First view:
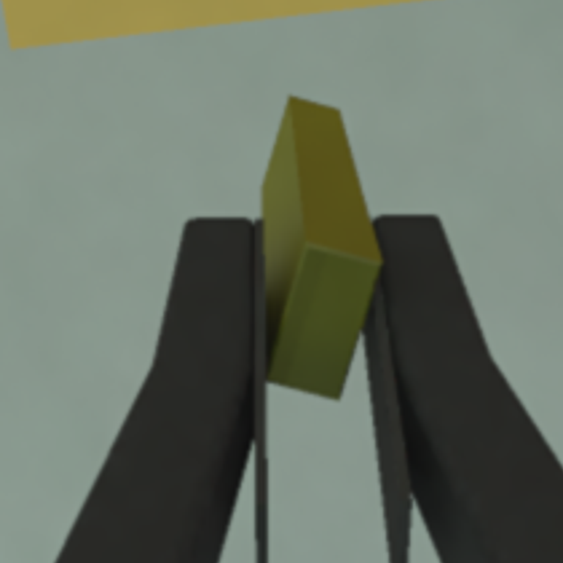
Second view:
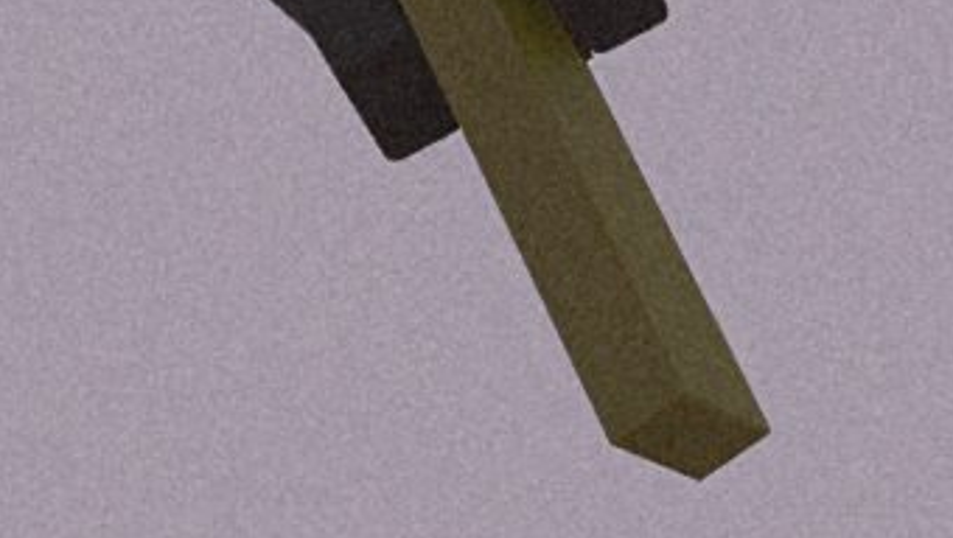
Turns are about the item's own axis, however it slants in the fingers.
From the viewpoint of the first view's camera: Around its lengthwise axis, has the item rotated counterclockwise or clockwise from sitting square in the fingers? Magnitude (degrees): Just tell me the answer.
Clockwise, 17°

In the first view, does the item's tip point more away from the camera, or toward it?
Away

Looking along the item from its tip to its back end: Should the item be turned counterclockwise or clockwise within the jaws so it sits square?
Clockwise

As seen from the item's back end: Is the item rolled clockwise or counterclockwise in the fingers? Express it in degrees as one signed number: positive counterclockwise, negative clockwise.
-17
